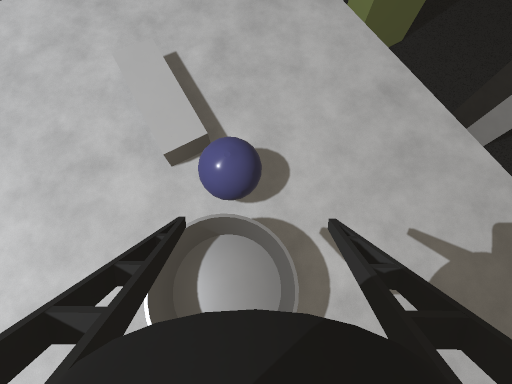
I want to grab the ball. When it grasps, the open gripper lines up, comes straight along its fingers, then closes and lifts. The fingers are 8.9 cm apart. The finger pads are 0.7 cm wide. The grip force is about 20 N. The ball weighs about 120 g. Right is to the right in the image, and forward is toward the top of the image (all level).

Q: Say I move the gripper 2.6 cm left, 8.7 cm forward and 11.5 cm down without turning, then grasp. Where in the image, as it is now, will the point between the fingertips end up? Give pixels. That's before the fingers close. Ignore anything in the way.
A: (233, 168)

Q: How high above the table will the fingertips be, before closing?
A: 4.4 cm

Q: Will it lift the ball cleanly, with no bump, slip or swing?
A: Yes
